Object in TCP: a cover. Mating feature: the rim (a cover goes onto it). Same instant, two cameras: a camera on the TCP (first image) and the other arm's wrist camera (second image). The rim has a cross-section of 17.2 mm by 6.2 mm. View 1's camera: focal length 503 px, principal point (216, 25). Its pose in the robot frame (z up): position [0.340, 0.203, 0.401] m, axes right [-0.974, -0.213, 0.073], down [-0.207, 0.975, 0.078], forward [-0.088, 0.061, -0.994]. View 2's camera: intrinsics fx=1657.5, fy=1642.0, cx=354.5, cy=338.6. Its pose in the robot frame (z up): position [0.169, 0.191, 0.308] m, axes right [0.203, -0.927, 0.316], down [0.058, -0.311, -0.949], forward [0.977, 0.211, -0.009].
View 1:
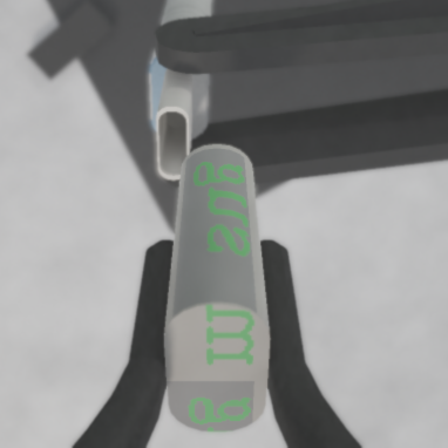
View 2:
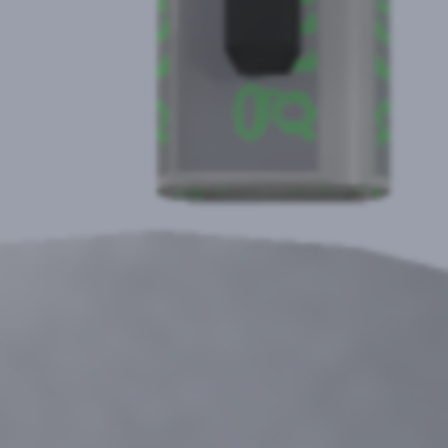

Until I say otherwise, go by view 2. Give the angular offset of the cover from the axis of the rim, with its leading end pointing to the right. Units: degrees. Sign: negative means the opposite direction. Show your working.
Leading end at (273, 195)
10 mm back along its center line: (273, 95)
If it were straight, that would be at (273, 95)
The difference has a component of 0.0 px to the left
At about 10.13 px/mm, that's 0.0 / 10.13 = 0.0 mm
Its rear end leans asin(0.0 / 10) = 0° that way
=> 0
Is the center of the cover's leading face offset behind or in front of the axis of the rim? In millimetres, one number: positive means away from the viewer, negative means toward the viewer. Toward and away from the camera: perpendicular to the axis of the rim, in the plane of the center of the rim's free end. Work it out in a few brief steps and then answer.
View 2: leading end at (273, 195), rim at (291, 333)
View 1: leading end at (216, 198), rim at (172, 144)
Let g be the gap along the axis, d the offset away from view 2's camera, and s the offset to the right in view 2
s ≈ -1.9 mm
In view 2 it looks 13.7 mm out along the axis: 1.0 g - 0.06 d = 13.7
In view 1 it looks 8.7 mm across the axis (right is positive): -0.99 d - 0.16 s = 8.7
Solving: g = 13.2 mm, d = -8.5 mm
=> -8.5
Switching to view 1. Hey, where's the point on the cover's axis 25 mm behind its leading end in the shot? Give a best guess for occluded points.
(216, 338)
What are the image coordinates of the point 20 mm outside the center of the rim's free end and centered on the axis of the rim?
(162, 221)
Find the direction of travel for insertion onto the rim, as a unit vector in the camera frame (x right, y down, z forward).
[0.00, -0.39, 0.92]
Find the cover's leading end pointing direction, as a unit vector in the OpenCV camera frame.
[0.00, -0.39, 0.92]
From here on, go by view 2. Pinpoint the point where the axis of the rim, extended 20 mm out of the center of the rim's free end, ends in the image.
(291, 142)
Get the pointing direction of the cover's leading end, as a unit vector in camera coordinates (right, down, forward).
[0.00, 1.00, -0.06]
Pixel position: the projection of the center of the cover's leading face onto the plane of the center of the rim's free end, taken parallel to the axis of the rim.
(272, 327)
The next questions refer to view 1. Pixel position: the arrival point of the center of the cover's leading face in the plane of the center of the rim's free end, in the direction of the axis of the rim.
(216, 151)
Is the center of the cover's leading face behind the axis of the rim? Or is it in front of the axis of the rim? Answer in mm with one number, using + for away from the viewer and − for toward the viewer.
1.1
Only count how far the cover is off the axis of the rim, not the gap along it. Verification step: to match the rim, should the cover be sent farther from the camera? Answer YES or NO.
NO
